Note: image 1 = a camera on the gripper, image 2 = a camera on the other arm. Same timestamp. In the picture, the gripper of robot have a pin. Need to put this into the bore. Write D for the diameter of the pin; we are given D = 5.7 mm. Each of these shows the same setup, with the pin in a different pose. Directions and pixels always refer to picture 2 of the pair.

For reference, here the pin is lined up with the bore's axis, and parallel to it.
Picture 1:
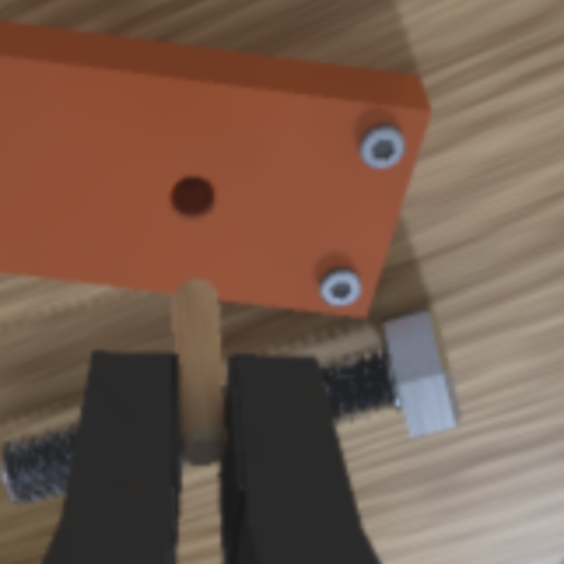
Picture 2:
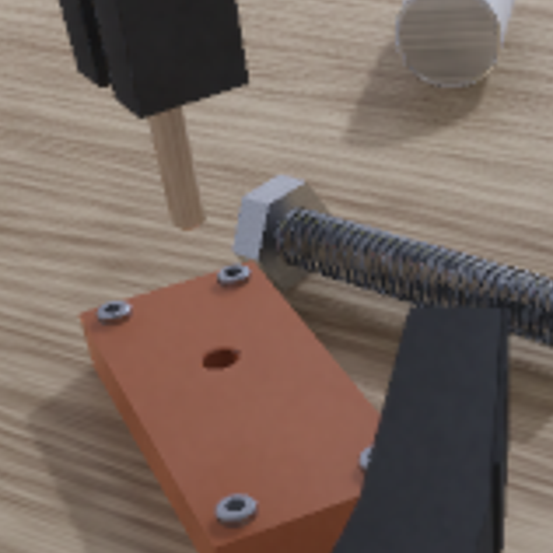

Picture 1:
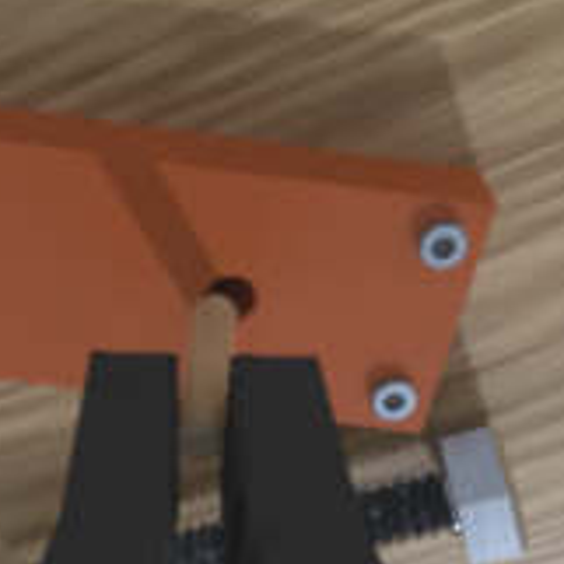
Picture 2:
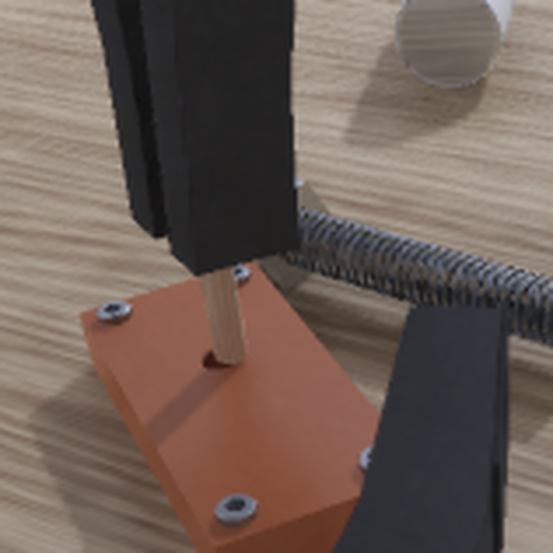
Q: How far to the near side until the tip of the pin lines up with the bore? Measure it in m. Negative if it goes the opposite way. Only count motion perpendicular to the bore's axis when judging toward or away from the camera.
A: -0.0013

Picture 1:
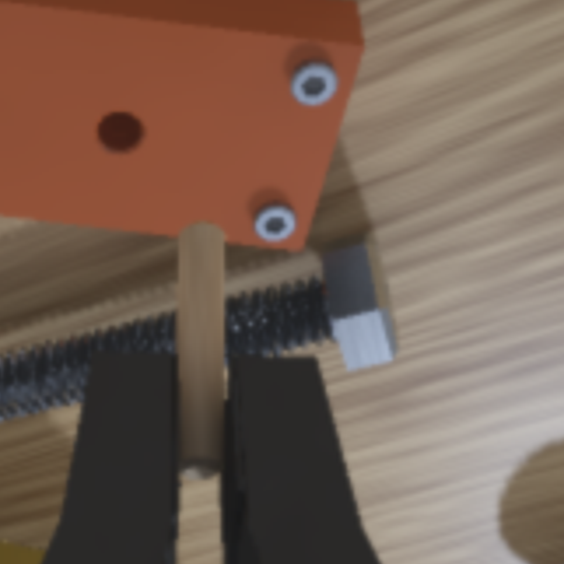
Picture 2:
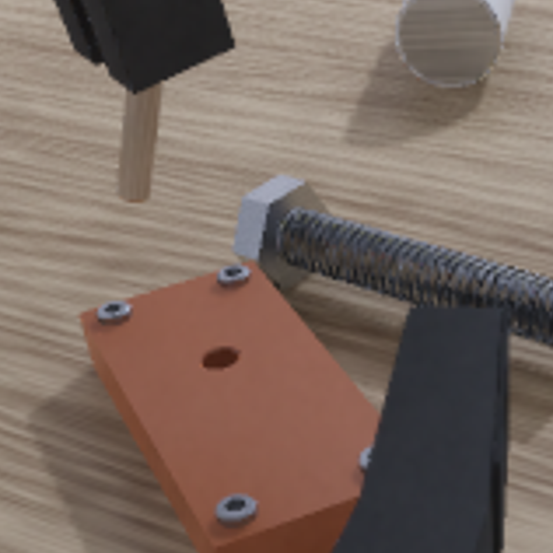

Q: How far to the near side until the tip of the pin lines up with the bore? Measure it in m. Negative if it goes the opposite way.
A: 0.0087

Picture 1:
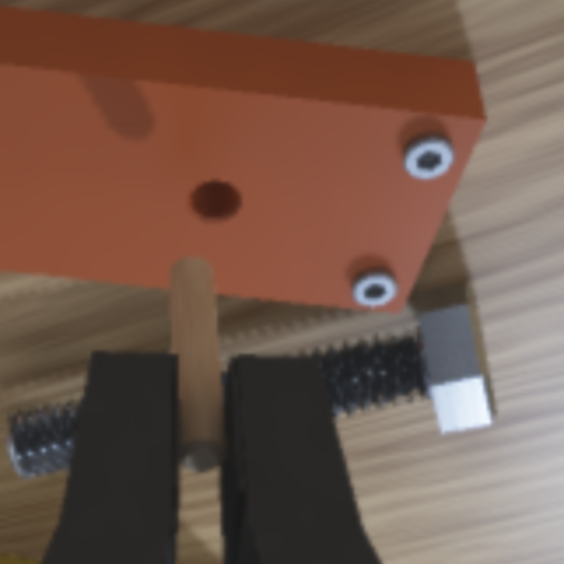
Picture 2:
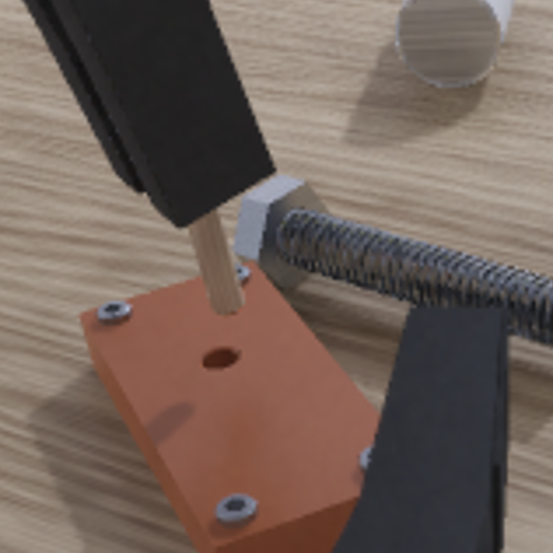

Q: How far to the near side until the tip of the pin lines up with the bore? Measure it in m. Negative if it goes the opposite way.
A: -0.0019
